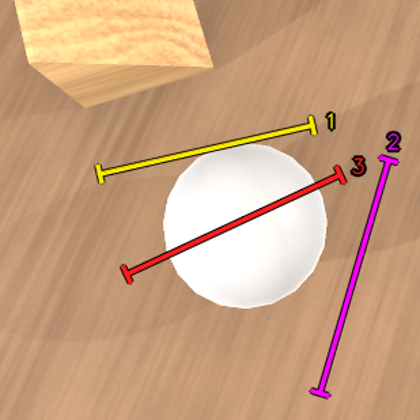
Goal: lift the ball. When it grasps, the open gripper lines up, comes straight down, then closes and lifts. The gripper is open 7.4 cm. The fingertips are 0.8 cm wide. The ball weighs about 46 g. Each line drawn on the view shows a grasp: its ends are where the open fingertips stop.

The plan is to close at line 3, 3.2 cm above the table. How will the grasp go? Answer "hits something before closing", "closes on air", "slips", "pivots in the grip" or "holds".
holds
